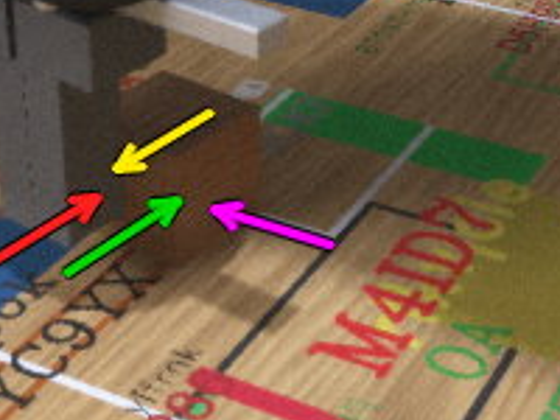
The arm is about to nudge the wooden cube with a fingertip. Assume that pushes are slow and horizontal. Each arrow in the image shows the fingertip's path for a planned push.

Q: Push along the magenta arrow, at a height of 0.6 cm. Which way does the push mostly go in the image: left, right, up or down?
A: left

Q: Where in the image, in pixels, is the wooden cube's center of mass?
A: [171, 166]

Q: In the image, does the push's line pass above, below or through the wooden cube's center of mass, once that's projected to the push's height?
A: Through it

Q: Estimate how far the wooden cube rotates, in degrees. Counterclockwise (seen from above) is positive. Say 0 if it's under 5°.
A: 0
